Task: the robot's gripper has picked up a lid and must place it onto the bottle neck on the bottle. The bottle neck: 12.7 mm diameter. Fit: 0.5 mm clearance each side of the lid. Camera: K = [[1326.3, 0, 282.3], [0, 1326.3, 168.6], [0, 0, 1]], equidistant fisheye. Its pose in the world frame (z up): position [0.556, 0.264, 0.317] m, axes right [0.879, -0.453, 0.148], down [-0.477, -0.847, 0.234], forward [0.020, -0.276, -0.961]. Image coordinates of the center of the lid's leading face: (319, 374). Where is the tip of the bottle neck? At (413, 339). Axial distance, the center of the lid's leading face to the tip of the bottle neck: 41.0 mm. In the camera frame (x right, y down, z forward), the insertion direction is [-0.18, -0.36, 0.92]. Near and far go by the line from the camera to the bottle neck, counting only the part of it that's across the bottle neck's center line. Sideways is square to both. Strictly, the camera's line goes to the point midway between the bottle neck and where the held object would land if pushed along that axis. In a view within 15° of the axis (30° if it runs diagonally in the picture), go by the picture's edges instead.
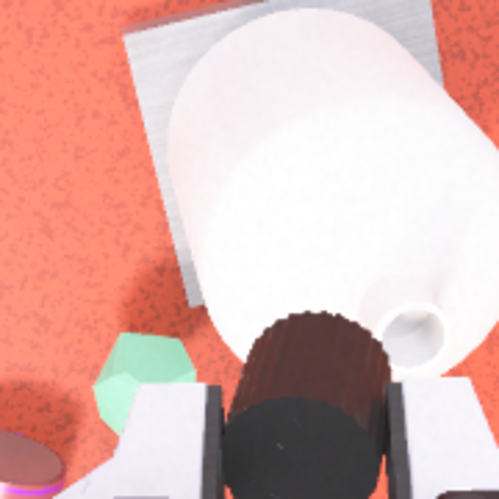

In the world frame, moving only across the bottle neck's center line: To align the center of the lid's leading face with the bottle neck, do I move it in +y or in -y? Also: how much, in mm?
-y, 27.9 mm
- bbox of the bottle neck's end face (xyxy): [373, 302, 452, 374]
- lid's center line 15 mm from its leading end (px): (302, 447)
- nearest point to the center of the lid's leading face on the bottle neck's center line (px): (496, 490)
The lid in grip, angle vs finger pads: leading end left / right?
right
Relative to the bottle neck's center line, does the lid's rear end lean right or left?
left
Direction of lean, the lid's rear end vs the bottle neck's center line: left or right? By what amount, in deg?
left, 17 degrees
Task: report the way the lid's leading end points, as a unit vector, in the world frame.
[0.33, 0.01, -0.95]
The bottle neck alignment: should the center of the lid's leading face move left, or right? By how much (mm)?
right, 13.3 mm
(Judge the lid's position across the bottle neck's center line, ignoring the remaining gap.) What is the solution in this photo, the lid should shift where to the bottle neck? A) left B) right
B
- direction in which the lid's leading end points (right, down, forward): [0.14, -0.38, 0.91]
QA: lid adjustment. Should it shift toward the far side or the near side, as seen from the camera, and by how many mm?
Far side, 27.6 mm
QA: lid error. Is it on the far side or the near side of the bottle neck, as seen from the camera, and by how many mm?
Near side, 27.6 mm
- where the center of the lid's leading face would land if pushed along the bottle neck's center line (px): (262, 232)
